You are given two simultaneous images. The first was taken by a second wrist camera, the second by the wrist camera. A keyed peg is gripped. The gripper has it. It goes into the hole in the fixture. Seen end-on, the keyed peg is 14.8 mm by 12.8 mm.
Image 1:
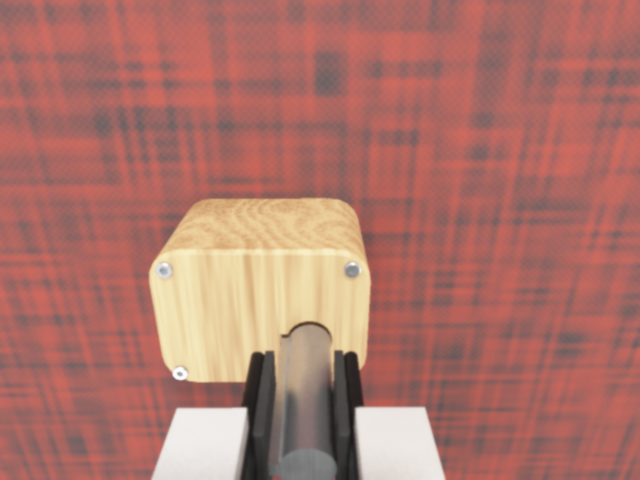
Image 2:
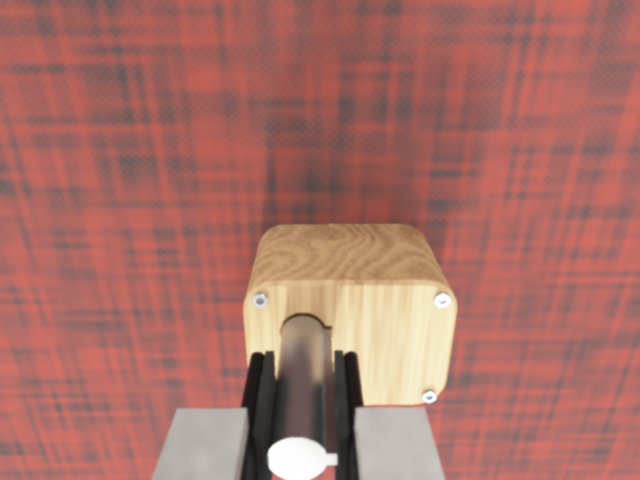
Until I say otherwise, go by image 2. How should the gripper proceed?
It's lined up and straight, so slide it straight in.
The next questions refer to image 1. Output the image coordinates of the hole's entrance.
x=309, y=340
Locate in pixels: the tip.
x=309, y=342
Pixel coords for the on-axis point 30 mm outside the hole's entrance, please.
x=308, y=416
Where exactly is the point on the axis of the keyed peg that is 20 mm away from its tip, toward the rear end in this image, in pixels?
x=308, y=390
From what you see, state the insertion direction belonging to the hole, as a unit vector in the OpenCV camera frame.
[-0.01, -0.42, 0.91]
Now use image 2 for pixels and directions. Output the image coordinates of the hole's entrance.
x=303, y=331
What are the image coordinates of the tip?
x=302, y=334
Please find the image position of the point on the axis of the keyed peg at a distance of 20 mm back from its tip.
x=300, y=380
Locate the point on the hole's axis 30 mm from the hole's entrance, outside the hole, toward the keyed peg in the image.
x=299, y=406
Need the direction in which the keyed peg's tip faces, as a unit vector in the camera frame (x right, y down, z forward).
[-0.01, -0.42, 0.91]
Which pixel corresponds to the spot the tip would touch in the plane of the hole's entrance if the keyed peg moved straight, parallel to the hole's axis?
x=303, y=331
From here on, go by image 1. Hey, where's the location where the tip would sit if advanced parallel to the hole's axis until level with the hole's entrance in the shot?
x=309, y=340
